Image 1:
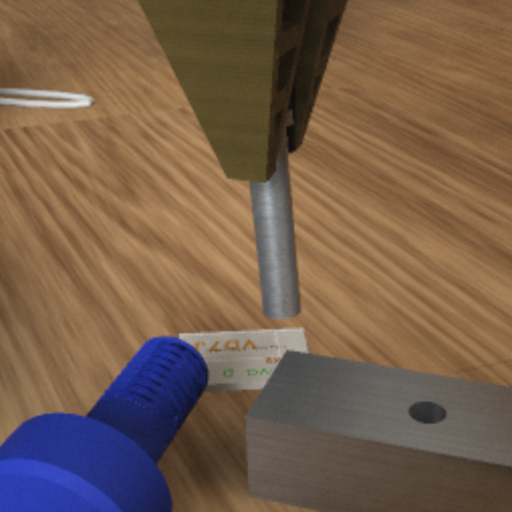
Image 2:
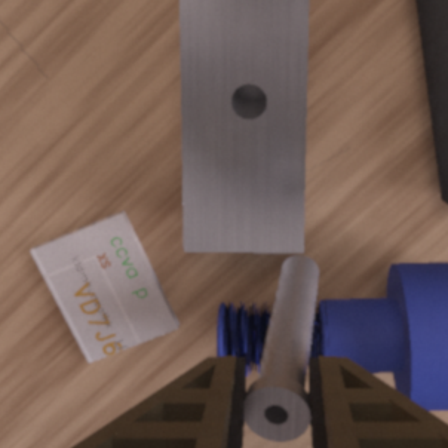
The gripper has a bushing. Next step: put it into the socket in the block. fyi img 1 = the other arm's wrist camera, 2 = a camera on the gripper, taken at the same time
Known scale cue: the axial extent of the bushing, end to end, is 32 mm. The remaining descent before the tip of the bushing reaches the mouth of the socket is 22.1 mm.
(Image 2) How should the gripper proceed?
Tilt the bushing's rear end 7.3 deg right and 7.4 deg toward the camera, pivoting on its tip. Shift the bushing 10 mm left and 25 mm toward the camera. Then push it straight in.
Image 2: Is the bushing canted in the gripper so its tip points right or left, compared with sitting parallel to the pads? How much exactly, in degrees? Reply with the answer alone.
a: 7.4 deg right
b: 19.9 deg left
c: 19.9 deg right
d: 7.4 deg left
a
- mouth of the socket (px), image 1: (427, 412)
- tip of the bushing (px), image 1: (282, 312)
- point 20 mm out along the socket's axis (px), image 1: (438, 318)
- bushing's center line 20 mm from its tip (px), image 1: (270, 190)
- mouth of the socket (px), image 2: (249, 101)
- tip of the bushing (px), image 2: (300, 271)
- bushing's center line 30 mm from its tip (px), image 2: (277, 405)
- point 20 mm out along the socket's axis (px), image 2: (244, 125)
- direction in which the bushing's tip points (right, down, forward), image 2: [0.13, -0.31, 0.94]
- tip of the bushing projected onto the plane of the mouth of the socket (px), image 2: (296, 221)
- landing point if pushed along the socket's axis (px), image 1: (283, 418)
